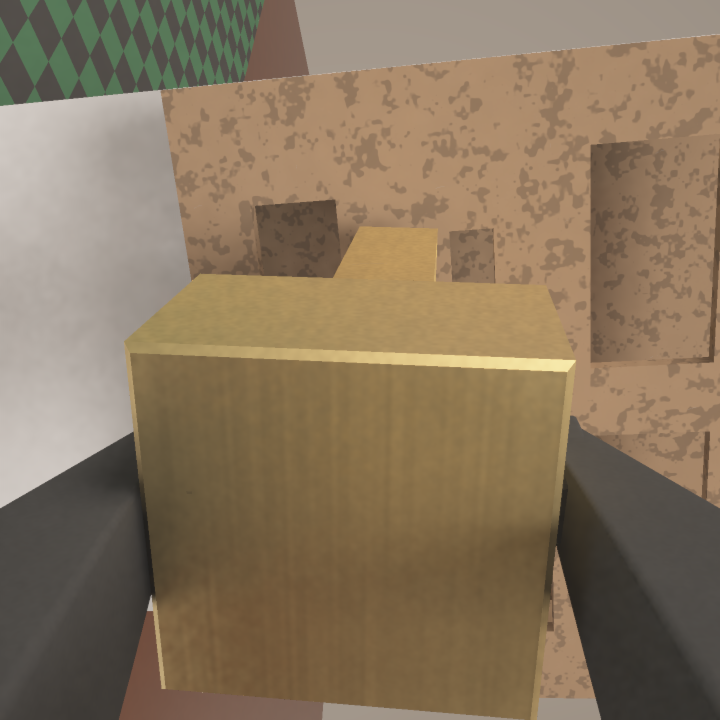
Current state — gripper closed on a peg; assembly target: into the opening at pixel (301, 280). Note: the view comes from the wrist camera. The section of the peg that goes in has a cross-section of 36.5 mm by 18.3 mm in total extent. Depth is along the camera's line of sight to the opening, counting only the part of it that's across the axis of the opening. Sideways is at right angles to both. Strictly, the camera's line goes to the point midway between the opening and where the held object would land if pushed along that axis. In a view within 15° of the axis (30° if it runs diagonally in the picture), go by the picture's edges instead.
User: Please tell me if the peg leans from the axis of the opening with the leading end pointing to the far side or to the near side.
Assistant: Near side

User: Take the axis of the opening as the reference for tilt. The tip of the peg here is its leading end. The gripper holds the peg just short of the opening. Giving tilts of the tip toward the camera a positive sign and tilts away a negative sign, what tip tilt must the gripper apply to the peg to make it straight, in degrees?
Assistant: -2°

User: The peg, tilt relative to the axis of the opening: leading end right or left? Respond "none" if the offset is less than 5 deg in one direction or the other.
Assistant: none

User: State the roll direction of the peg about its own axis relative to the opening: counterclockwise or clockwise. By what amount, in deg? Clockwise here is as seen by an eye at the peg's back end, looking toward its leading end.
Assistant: Clockwise, 6 deg

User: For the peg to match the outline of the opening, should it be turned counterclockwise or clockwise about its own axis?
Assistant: Counterclockwise
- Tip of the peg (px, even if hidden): (397, 300)
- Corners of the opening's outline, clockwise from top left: (250, 206), (335, 199), (350, 351), (270, 355)
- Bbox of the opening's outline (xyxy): [250, 199, 350, 355]
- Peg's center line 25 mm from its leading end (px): (390, 334)
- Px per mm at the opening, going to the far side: 3.7
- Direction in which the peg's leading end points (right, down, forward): [0.11, -0.36, 0.93]
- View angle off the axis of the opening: 17 deg
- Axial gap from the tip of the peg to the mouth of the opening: 8 mm
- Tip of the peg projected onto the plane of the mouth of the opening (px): (399, 292)
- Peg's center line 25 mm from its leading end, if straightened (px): (389, 330)
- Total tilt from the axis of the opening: 2 deg
